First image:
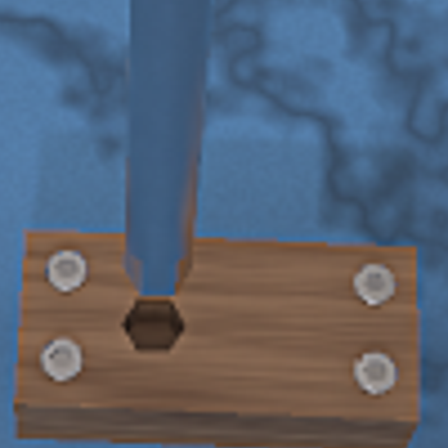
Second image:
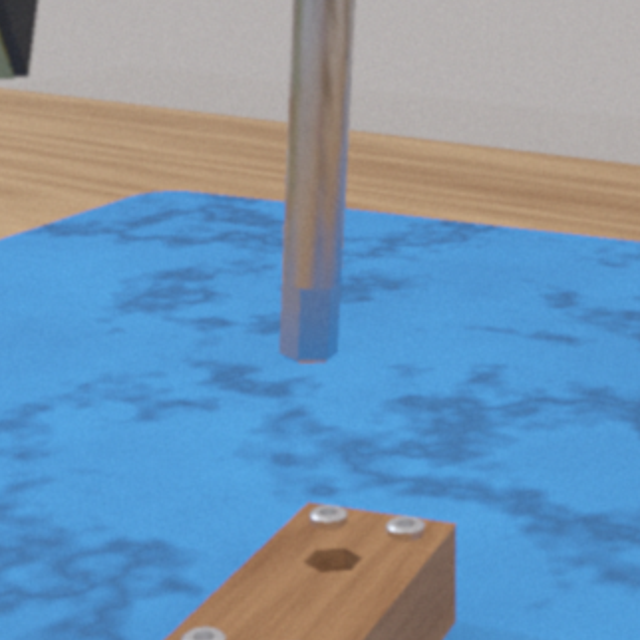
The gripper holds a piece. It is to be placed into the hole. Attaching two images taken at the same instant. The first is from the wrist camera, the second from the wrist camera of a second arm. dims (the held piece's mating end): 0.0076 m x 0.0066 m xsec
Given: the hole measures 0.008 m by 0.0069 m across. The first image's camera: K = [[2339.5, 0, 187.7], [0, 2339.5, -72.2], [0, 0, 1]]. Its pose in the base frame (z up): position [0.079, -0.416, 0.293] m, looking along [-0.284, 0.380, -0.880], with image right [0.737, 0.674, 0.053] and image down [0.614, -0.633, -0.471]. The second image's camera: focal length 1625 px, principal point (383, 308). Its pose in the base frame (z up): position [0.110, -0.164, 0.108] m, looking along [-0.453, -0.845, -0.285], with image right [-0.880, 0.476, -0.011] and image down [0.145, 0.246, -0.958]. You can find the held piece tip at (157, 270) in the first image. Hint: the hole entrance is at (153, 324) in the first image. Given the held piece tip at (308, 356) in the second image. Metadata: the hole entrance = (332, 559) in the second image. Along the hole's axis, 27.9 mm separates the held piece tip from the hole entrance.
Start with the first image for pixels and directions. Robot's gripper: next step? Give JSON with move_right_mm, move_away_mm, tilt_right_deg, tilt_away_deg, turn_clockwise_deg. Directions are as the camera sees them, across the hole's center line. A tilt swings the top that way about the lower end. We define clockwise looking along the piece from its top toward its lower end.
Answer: {"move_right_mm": 0.3, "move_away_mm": 3.1, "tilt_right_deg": 2, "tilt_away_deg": -3, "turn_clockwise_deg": 2}
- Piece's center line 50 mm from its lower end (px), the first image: (169, 57)
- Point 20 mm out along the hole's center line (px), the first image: (160, 269)
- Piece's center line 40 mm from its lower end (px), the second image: (322, 43)
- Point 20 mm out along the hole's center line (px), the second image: (329, 417)
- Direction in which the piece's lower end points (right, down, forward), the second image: [-0.06, 0.96, 0.29]
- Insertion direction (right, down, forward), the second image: [0.01, 0.96, 0.29]
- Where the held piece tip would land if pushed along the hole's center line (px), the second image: (313, 554)
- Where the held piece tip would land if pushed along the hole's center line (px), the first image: (148, 348)
